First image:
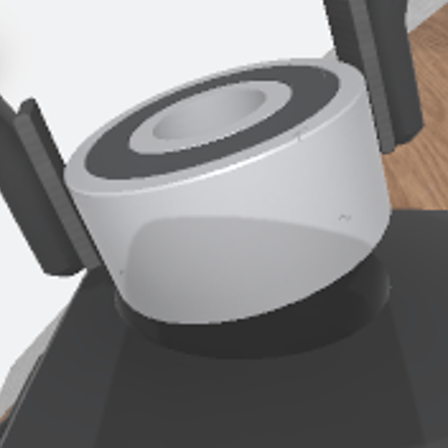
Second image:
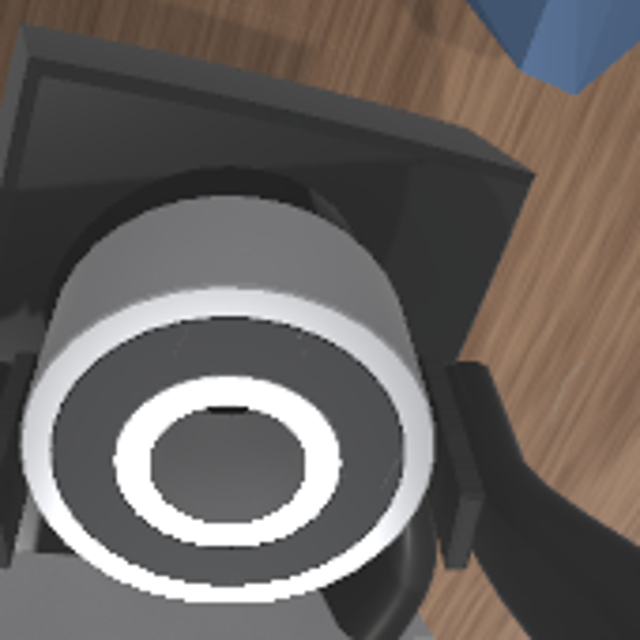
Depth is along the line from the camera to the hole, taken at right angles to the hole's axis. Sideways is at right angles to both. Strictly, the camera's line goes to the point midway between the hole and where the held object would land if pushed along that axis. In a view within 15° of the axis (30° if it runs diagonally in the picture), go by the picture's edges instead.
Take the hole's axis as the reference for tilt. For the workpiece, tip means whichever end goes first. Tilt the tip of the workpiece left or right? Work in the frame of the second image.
Left
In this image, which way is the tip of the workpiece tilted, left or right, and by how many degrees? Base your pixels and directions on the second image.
Right, 15 degrees
